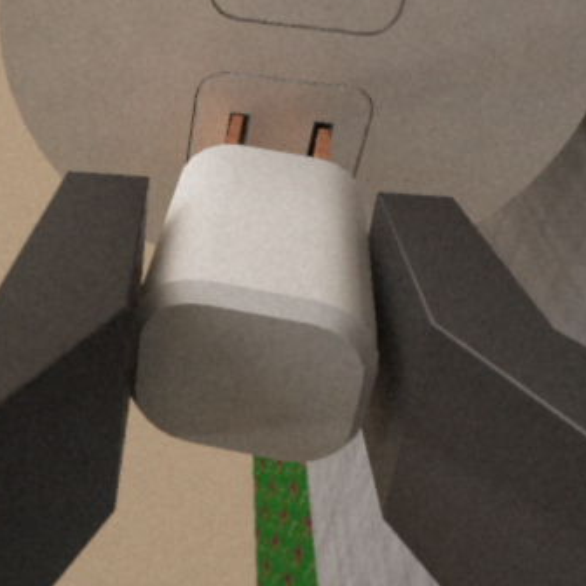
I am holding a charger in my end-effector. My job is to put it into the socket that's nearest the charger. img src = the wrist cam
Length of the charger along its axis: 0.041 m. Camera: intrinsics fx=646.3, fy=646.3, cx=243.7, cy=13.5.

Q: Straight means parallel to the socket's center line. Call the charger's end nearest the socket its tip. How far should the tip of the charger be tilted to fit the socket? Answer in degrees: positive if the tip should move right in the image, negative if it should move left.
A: -7°
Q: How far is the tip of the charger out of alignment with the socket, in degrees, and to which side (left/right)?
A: 7 degrees, right
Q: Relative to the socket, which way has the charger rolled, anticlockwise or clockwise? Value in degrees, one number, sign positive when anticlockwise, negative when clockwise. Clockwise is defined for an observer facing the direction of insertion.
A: 2
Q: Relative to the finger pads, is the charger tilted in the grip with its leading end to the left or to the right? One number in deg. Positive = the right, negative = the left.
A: 9
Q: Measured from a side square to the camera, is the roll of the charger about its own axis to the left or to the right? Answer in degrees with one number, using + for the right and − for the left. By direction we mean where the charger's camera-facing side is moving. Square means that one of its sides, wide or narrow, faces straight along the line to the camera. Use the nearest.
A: 1
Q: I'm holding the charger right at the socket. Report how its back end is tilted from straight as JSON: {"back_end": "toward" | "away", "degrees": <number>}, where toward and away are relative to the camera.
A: {"back_end": "toward", "degrees": 6}
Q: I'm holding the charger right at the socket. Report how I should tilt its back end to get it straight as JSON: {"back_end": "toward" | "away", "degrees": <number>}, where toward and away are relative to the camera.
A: {"back_end": "away", "degrees": 6}
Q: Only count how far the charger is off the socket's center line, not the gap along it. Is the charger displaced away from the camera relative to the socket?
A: No
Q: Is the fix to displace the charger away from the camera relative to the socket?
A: Yes
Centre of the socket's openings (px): x=278, y=139
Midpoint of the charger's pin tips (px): x=278, y=139
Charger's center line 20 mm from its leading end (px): x=266, y=228
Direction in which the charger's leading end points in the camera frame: [0.12, -0.35, 0.93]
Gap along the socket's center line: 1.4 mm
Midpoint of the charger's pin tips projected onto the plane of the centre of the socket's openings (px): x=277, y=133
